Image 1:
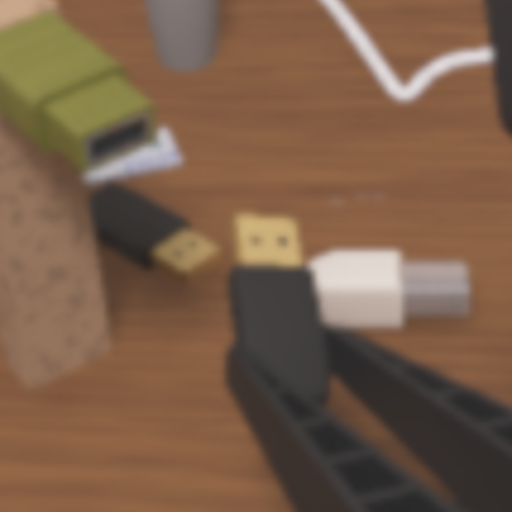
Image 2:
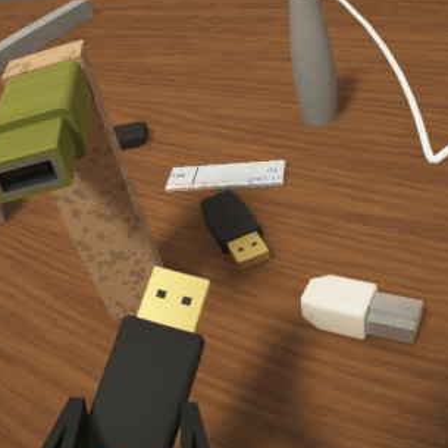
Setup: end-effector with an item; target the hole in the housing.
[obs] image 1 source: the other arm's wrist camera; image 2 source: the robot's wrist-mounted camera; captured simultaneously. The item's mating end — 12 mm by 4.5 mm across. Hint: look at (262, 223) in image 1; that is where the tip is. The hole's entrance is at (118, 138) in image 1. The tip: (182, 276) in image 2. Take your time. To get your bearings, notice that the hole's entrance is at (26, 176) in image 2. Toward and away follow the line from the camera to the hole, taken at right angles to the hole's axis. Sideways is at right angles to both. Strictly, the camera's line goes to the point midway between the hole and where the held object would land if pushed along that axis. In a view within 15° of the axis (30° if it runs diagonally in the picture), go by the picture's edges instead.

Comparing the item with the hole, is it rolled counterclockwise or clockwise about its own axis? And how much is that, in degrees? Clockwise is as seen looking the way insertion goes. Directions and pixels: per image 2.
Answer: Clockwise, 13.4 degrees
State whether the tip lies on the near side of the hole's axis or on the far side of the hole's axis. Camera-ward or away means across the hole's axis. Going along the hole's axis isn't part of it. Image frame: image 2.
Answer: Far side
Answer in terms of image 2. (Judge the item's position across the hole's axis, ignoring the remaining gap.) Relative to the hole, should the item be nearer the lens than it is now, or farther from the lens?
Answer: Nearer
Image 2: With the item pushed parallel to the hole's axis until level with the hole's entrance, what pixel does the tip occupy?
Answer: (178, 248)
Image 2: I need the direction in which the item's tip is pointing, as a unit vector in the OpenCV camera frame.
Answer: [0.28, -0.77, 0.58]
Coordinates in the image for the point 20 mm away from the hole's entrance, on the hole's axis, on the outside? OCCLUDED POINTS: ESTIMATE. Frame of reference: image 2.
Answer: (10, 241)
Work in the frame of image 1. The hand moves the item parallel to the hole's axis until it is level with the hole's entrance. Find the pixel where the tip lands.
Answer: (237, 202)
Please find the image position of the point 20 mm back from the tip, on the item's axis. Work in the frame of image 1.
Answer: (275, 308)
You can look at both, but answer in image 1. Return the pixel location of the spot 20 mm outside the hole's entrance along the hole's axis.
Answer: (176, 187)
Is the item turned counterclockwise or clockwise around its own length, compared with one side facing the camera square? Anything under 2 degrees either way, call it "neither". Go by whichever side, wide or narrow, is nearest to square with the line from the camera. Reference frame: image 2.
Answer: Counterclockwise
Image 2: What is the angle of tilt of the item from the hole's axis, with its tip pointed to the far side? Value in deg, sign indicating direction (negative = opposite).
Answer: -28.3
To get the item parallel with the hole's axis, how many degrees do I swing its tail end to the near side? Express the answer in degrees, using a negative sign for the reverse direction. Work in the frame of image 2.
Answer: 28.3
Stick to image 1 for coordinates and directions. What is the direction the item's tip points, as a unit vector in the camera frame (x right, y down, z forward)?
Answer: [-0.05, -0.78, 0.62]
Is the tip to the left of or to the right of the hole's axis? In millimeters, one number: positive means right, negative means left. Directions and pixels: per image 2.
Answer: 32.4
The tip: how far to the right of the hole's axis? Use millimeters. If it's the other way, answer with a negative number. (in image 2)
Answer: 32.4
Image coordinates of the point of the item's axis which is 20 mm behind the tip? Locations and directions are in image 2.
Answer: (153, 365)
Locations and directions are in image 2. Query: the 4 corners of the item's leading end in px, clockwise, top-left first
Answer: (154, 265), (210, 279), (210, 287), (156, 272)
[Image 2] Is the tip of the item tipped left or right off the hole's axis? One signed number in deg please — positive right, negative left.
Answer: 19.7
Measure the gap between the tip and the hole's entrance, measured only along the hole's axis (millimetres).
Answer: 8.9 mm
